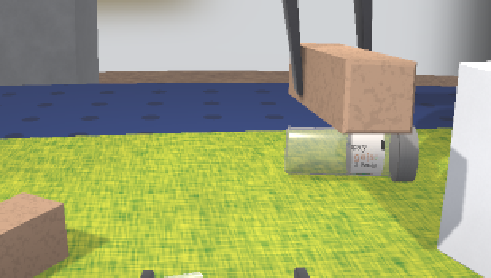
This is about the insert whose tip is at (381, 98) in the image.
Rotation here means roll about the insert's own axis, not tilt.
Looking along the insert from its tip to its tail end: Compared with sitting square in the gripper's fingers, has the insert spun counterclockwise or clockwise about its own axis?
clockwise
